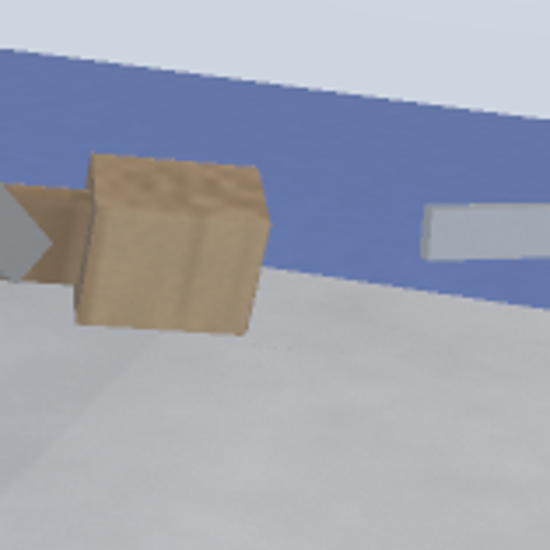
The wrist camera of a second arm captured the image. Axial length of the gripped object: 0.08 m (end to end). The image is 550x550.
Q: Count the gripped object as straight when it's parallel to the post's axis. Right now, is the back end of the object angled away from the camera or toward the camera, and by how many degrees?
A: Away from the camera, 6 degrees
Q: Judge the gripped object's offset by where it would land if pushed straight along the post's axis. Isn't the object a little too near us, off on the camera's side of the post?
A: Yes
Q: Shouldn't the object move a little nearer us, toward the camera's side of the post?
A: No
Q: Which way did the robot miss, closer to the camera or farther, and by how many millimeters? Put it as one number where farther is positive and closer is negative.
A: -3.7 mm
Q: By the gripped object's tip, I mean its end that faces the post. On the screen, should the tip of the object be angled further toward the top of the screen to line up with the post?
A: Yes
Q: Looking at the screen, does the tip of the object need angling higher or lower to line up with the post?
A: Higher
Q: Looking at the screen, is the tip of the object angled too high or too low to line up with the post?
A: Too low
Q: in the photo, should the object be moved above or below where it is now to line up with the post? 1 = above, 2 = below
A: 1
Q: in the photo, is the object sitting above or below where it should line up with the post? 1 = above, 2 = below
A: 2
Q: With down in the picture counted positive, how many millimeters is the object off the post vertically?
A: 1.4 mm
